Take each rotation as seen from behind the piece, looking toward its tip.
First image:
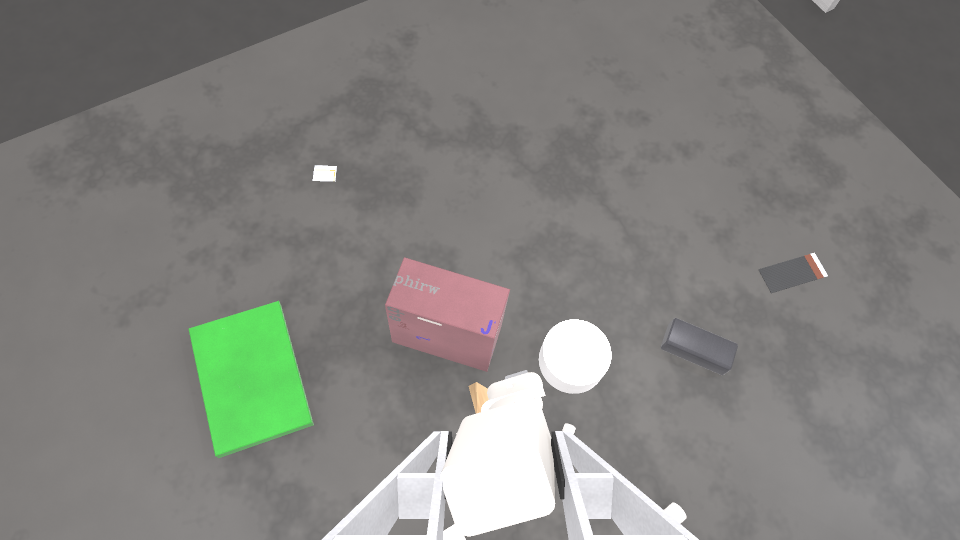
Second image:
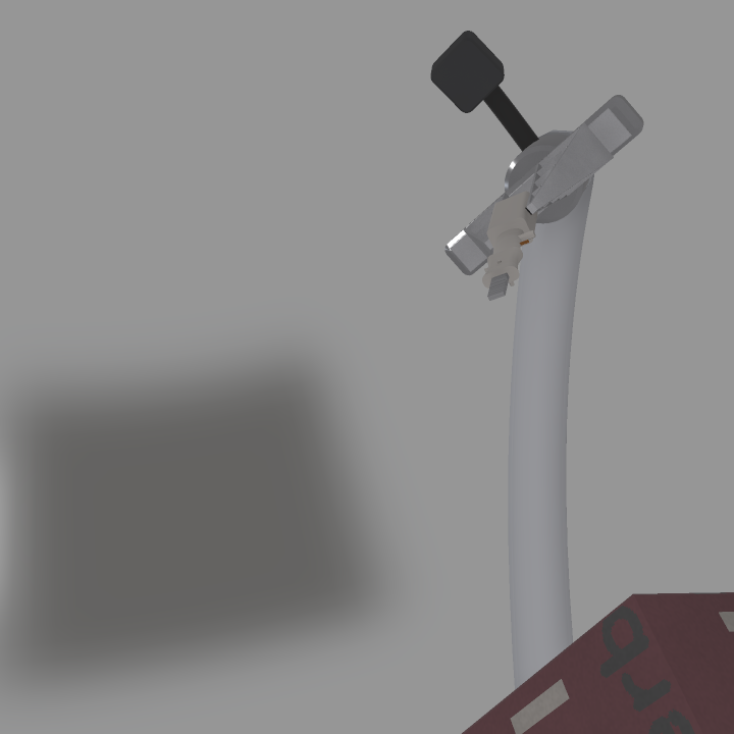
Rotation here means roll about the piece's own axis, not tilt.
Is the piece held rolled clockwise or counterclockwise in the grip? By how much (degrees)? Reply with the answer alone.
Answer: counterclockwise, 18°
